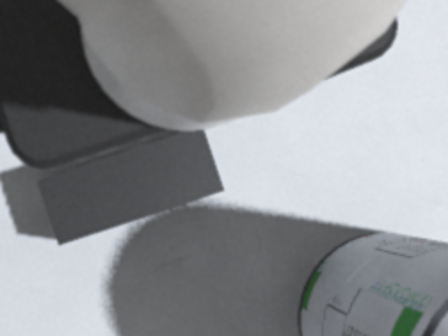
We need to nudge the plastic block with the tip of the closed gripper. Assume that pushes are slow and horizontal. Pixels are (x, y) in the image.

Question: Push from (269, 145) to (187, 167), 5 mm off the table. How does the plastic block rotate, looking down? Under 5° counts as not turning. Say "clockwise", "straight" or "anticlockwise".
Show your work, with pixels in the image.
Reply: In the image, it goes mostly left.
The center of mass is at (128, 185).
The push's line passes through the center of mass.
Pushing left, through the center of mass, slides it with almost no turn.
Answer: straight
